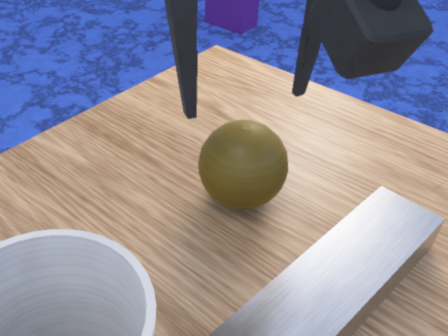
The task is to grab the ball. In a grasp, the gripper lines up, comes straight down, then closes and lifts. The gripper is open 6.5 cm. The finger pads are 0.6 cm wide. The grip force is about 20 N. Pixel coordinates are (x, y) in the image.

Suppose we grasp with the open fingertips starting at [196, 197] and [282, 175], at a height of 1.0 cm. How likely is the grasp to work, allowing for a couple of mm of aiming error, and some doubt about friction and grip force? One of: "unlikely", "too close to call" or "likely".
likely
